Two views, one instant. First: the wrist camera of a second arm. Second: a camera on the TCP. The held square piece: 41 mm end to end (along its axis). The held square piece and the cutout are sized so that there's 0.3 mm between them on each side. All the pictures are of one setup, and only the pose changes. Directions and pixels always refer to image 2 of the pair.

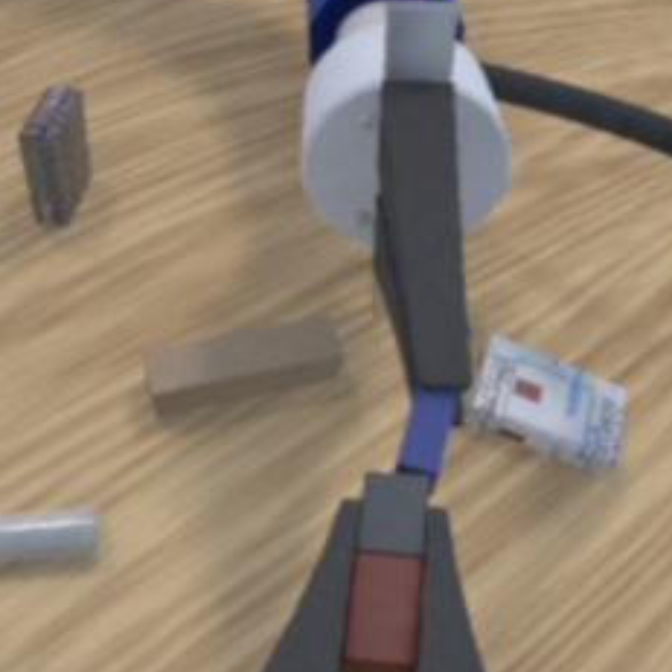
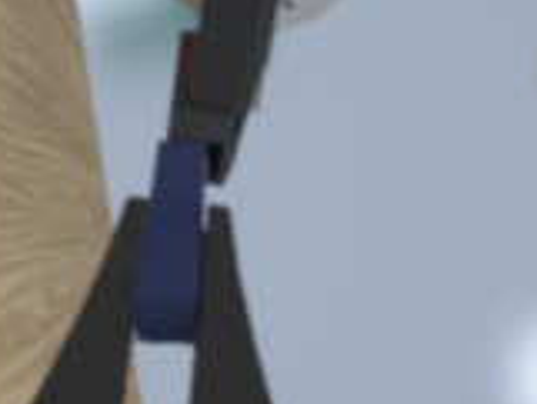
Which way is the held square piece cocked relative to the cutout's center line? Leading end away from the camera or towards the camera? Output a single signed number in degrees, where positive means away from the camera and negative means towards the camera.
8

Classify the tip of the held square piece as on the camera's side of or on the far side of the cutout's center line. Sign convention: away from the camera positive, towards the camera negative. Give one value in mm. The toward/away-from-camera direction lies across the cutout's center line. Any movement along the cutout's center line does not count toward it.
-3.3

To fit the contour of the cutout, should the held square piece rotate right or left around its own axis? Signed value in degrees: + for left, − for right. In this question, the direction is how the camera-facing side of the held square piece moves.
-5

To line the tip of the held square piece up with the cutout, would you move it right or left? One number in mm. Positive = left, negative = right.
-2.5

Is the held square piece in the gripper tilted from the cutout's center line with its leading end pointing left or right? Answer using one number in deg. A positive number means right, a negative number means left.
0
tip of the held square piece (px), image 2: (182, 161)

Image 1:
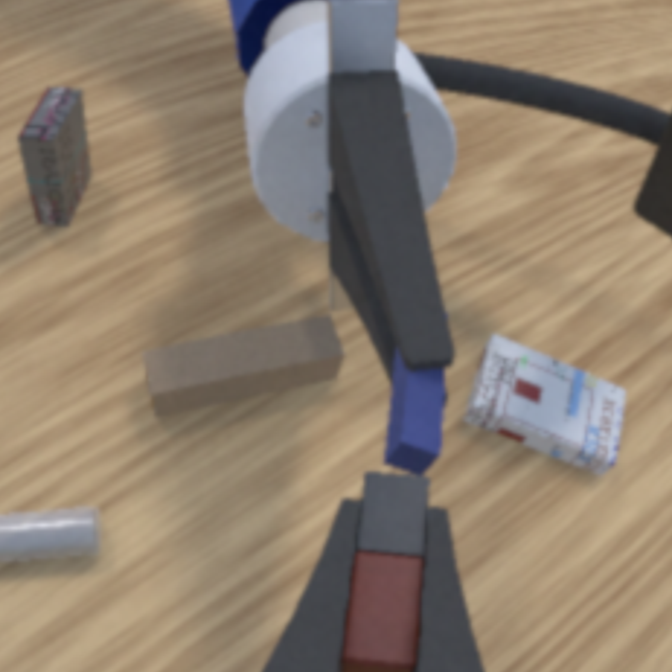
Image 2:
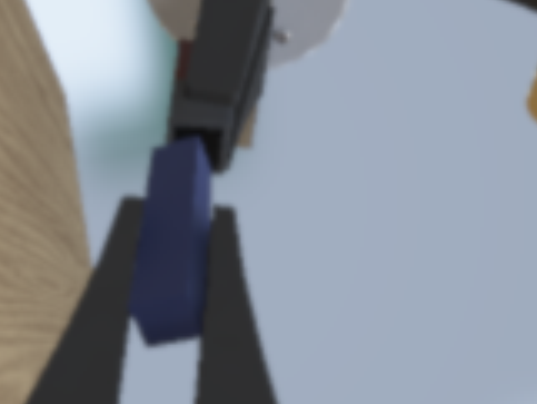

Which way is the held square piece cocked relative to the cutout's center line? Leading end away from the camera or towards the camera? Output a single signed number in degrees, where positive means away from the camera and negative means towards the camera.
0

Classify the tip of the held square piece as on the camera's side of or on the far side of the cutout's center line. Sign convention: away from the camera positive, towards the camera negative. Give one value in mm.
-2.5

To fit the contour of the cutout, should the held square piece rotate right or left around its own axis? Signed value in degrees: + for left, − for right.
-22

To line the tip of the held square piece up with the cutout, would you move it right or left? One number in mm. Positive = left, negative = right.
-2.3

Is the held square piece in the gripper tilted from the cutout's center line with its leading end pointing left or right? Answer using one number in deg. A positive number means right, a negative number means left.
0
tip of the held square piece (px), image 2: (182, 161)

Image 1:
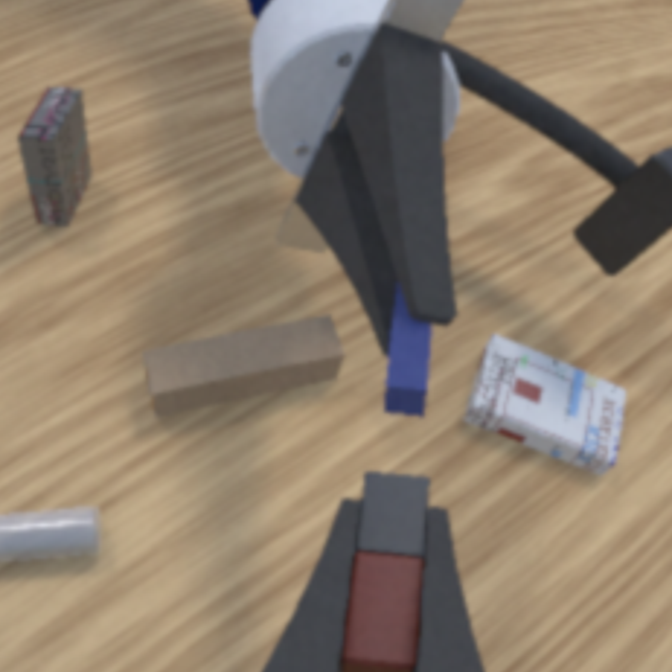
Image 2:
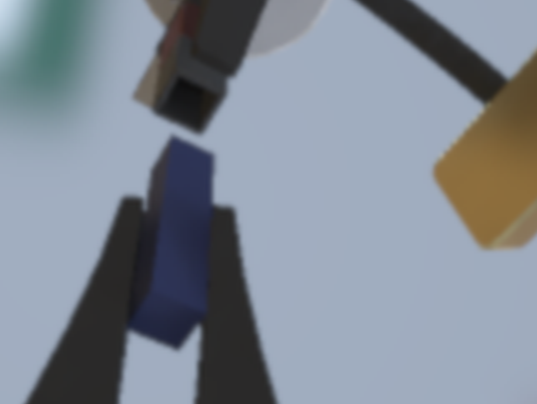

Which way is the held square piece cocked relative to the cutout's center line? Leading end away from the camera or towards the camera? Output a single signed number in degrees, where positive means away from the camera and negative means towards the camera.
0

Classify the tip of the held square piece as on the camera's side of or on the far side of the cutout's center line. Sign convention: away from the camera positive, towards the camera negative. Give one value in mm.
-0.1

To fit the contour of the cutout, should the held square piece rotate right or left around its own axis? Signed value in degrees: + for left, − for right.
0

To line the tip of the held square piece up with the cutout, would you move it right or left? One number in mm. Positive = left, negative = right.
-0.2

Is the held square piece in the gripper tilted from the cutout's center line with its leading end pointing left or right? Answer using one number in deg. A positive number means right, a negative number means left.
0
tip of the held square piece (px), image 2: (182, 161)

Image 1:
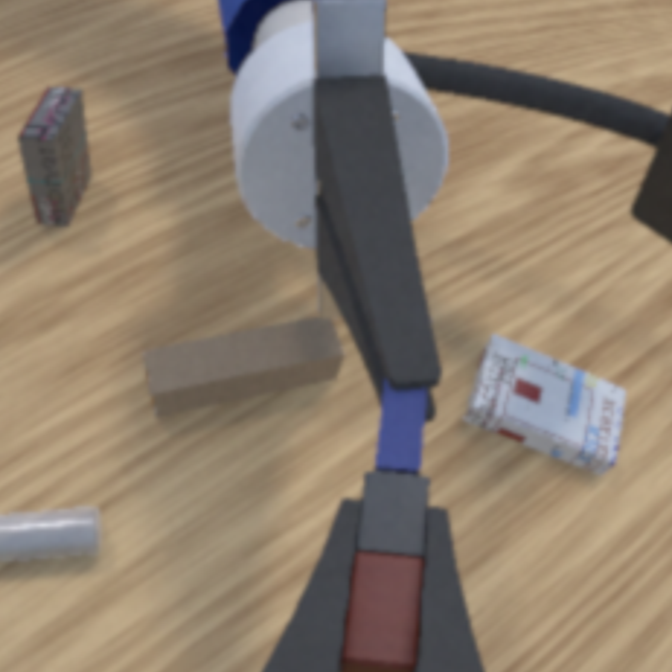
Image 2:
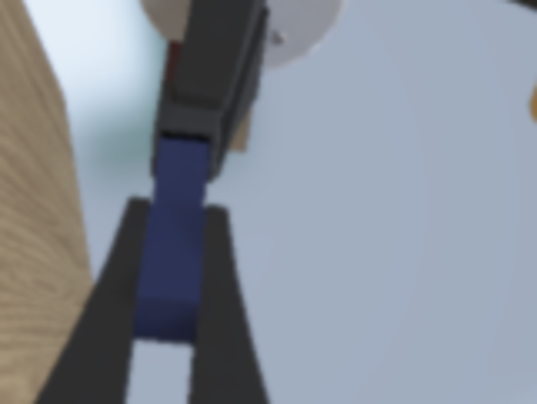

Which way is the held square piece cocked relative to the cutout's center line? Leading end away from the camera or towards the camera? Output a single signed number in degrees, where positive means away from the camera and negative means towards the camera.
0

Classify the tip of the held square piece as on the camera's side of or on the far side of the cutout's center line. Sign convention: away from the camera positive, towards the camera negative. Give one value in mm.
0.1

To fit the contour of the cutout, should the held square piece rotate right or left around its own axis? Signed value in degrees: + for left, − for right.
0

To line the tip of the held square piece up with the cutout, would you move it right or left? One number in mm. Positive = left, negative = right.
-0.2

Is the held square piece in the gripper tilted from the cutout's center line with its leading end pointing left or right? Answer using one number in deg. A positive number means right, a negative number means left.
0
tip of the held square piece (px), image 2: (182, 161)

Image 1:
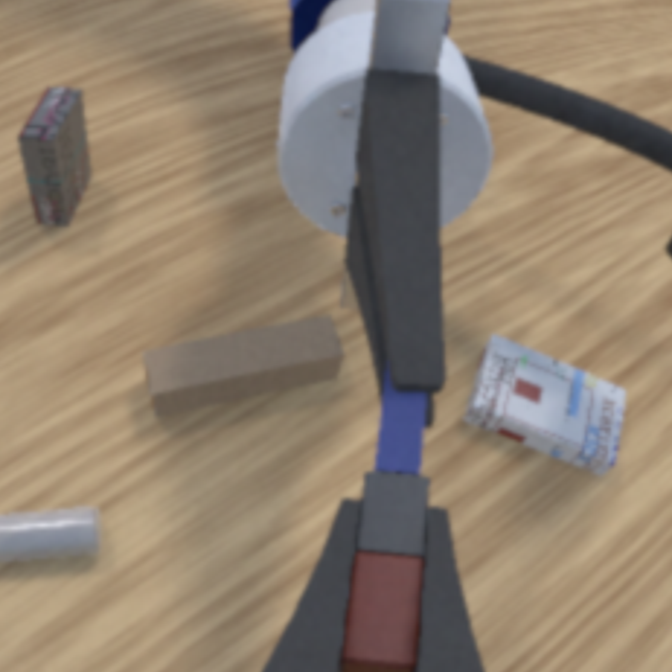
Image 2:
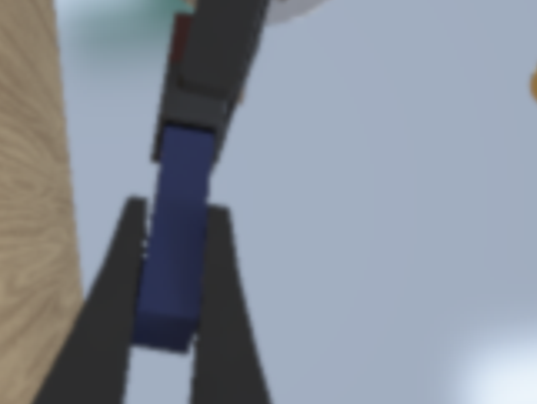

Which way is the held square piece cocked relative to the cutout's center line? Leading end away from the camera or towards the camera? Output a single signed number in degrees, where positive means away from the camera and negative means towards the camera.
0

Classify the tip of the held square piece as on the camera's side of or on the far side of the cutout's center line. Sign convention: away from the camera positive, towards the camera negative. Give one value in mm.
0.1

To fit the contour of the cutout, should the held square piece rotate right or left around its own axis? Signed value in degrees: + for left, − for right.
0

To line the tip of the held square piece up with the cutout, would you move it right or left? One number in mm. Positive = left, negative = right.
0.0

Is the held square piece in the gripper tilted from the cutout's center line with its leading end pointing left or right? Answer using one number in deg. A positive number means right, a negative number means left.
0
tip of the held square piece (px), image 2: (186, 149)

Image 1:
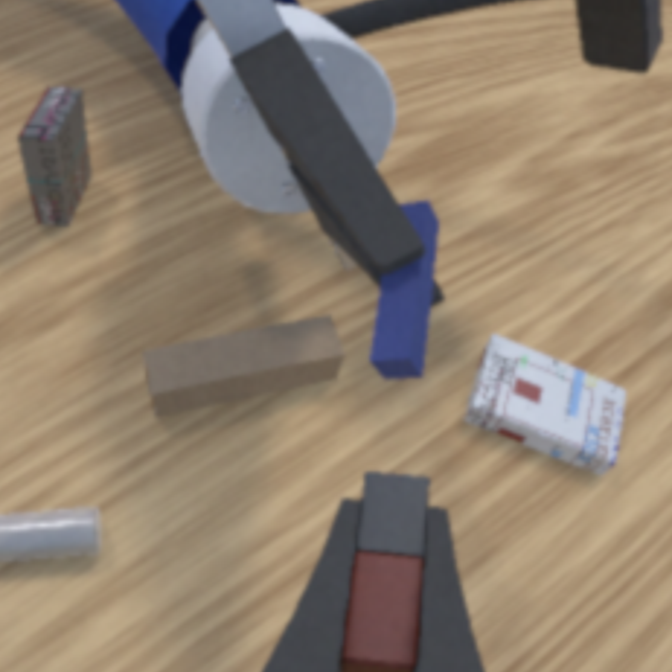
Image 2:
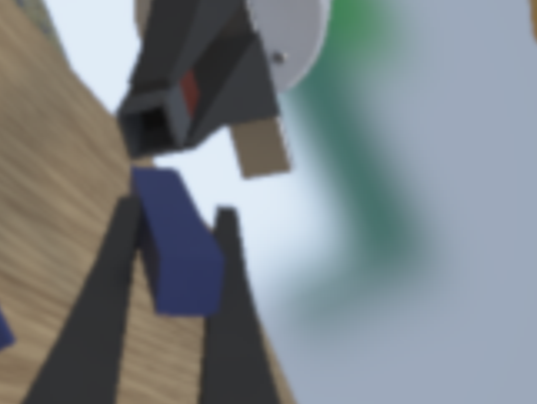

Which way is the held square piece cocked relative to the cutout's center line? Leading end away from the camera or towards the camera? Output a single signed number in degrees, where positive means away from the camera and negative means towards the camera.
11

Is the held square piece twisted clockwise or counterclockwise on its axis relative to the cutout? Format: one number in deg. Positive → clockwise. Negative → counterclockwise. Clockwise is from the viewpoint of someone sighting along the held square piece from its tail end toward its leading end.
22

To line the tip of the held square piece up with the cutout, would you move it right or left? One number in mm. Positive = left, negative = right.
4.8

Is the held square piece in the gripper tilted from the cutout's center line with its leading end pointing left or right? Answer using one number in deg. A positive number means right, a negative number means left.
-12
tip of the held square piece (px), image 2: (152, 189)
